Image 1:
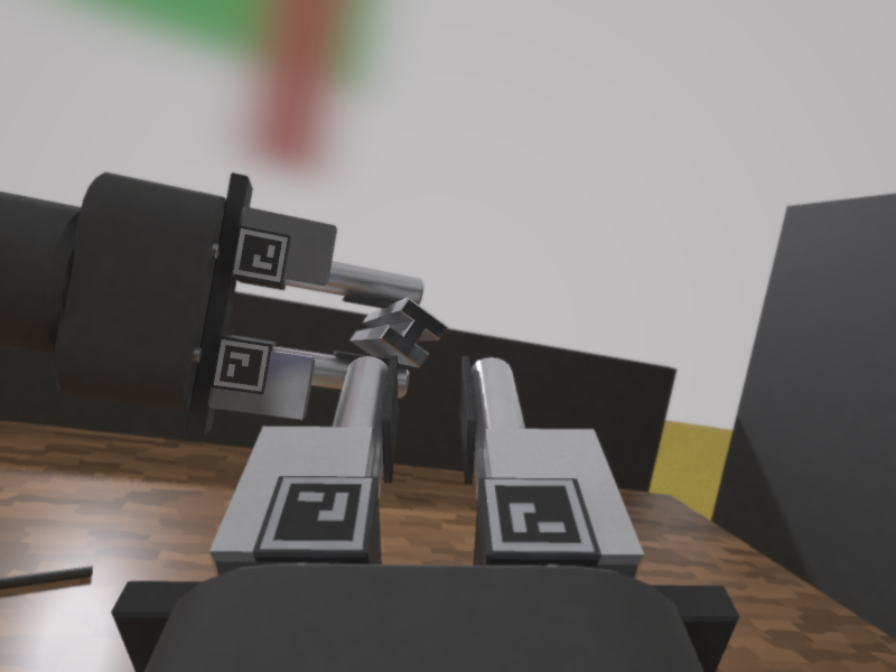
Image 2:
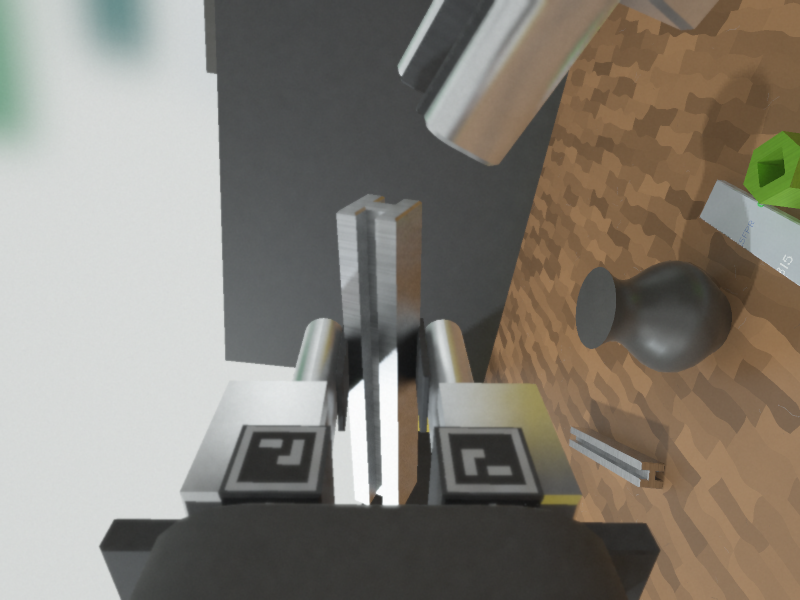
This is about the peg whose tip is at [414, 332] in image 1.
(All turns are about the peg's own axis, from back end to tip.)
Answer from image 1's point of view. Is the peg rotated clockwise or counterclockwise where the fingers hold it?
clockwise

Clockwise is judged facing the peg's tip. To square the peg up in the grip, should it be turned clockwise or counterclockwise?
counterclockwise

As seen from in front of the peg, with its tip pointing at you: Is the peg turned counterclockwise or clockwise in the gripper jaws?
clockwise

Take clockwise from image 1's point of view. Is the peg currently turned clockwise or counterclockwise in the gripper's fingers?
clockwise
